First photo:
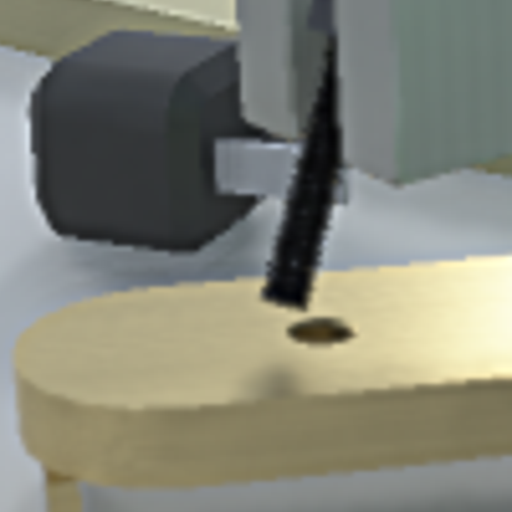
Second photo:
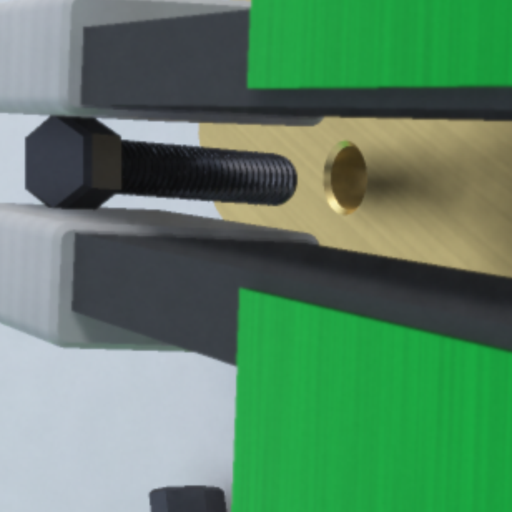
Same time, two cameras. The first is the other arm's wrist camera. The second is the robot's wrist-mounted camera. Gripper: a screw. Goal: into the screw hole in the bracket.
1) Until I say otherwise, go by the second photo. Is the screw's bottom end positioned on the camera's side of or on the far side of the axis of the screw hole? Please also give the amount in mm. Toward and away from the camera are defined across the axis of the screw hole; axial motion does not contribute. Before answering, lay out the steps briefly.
The second photo: leading end at [276, 179], screw hole at [344, 177]
The first photo: leading end at [283, 304], screw hole at [323, 331]
Let g be the gap along the axis, d the offset away from the second photo's camera, and s the offset downward in the second photo
s ≈ 0.5 mm
In the second photo it looks 5.9 mm out along the axis: 0.84 g + 0.54 d = 5.9
In the first photo it looks -3.5 mm across the axis (right is positive): -0.83 d + 0.56 s = -3.5
Solving: g = 4.1 mm, d = 4.6 mm
Answer: 4.6 mm to the far side
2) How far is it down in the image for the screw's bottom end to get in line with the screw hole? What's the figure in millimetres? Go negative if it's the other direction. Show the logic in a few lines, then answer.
Leading end at [276, 179], screw hole at [344, 177]
Gap along the axis ≈ 4.0 mm
Pushed straight in, it lands at [316, 181]
Its miss has a component of 5.4 px down in the image
Scale that way ≈ 10.76 px/mm
Offset = 5.4 / 10.76 = 0.5 mm
Answer: -0.5
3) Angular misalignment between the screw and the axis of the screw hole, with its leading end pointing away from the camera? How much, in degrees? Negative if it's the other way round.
21
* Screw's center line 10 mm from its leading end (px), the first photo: [311, 198]
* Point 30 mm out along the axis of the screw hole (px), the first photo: [311, 18]
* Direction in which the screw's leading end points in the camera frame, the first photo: [-0.25, 0.97, 0.04]
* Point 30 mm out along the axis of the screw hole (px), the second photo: [34, 162]
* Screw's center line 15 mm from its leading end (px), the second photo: [166, 170]
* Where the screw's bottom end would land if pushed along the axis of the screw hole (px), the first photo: [285, 344]
